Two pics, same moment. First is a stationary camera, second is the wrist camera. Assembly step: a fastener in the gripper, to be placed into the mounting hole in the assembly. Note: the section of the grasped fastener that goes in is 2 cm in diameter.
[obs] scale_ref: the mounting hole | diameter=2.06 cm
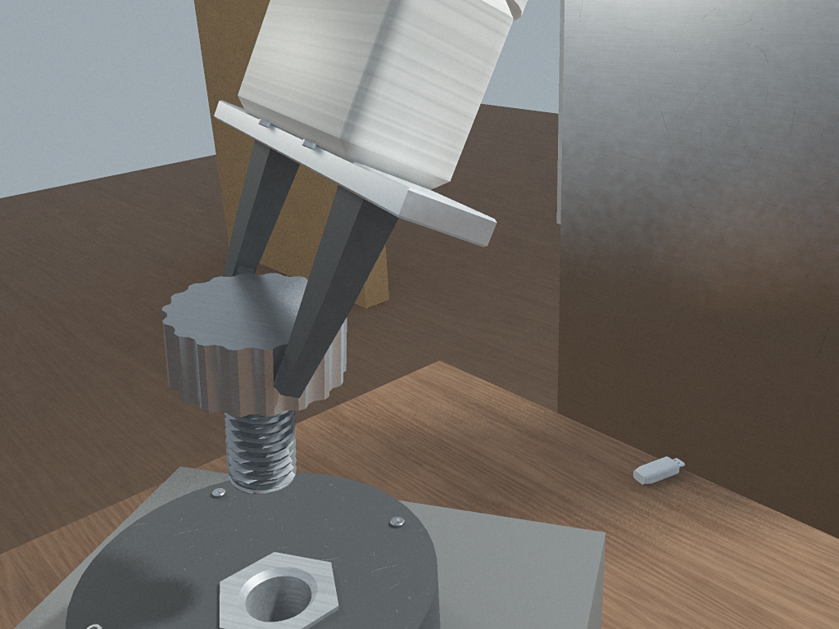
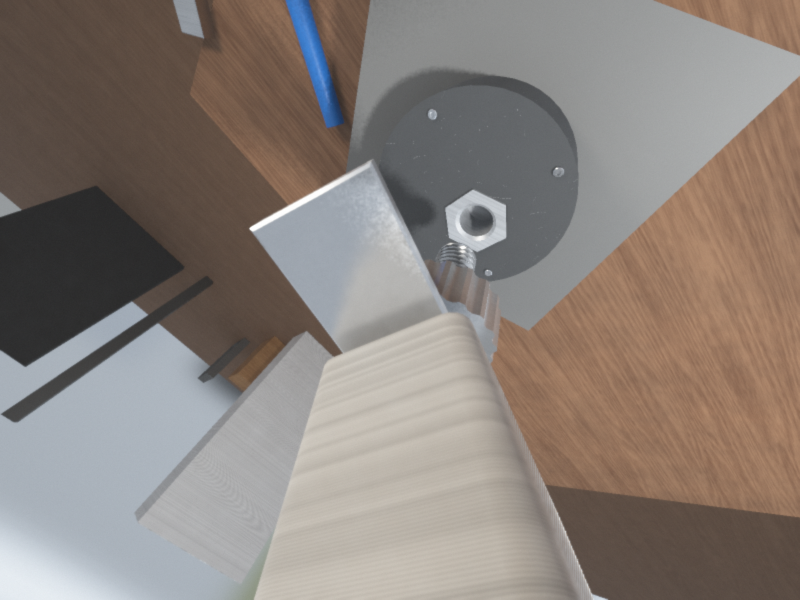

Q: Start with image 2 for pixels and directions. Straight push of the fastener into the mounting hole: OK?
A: No. Tilt the fastener's rear end 6° to the left, pivoting on its tip. Shift the fastener 1 mm further from the camera. Then guide it straight in.
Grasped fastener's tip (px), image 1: [262, 475]
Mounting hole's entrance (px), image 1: [277, 593]
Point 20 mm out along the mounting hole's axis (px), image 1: [270, 540]
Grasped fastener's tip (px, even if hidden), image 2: [456, 257]
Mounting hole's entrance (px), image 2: [475, 222]
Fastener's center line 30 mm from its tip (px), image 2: [444, 297]
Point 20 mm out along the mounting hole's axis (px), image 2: [467, 238]
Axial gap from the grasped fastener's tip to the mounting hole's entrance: 42 mm
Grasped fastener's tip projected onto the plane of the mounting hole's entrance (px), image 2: [475, 220]
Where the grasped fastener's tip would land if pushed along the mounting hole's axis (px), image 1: [278, 590]
